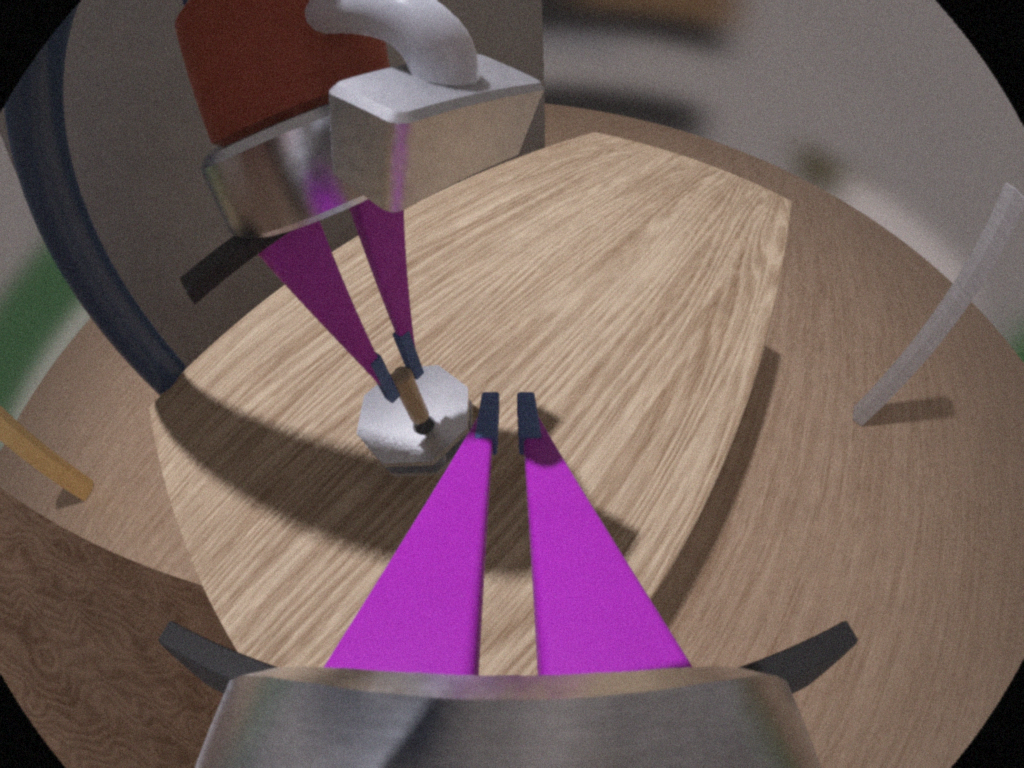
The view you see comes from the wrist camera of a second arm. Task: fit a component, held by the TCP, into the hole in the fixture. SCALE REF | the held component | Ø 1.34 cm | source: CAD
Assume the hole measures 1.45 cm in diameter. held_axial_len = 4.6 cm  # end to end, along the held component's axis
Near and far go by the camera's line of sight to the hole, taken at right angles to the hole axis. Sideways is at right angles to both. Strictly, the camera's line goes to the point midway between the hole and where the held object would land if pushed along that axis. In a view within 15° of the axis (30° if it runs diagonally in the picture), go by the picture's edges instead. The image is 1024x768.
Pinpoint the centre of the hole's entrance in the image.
(423, 424)
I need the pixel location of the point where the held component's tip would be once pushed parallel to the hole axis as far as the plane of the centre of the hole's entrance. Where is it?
(423, 424)
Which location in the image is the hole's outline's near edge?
(427, 432)
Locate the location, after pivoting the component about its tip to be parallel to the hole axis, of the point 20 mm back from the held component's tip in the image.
(412, 399)
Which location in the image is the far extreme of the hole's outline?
(420, 416)
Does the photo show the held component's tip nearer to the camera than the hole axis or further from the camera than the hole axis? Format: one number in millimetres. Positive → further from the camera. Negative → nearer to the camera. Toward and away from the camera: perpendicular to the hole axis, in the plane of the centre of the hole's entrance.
0.4
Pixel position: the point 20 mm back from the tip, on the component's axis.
(412, 399)
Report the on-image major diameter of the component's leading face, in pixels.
16
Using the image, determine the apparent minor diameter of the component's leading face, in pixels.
13
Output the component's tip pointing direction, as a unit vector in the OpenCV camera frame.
[0.06, 0.58, 0.81]
